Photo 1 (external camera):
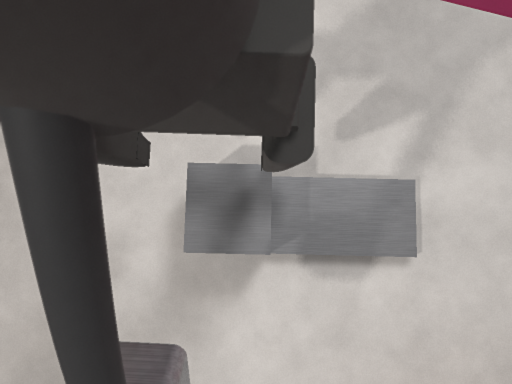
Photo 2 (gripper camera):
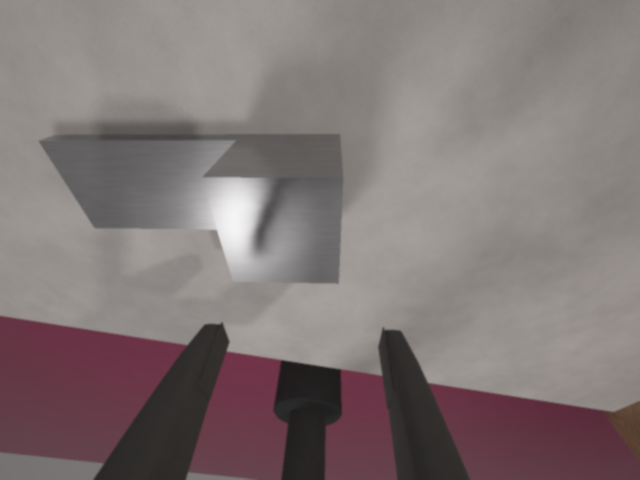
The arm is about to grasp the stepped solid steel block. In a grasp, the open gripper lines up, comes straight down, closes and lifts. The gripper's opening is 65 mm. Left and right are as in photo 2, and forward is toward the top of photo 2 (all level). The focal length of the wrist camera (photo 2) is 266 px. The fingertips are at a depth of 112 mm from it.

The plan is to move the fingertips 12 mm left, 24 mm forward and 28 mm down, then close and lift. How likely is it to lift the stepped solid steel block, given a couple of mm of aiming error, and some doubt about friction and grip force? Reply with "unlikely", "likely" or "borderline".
unlikely

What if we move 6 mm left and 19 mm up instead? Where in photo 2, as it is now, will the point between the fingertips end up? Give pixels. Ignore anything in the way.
[282, 380]

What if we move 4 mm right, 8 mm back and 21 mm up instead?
[308, 396]

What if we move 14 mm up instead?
[299, 366]

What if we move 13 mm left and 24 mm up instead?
[260, 394]
